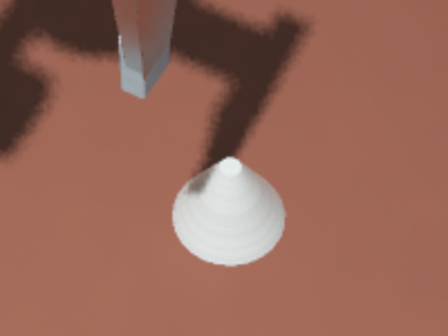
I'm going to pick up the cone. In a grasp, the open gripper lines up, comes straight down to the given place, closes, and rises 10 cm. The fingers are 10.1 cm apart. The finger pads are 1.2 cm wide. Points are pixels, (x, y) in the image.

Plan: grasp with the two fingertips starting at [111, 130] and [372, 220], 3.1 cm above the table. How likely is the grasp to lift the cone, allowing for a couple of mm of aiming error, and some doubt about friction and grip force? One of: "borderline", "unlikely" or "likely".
borderline
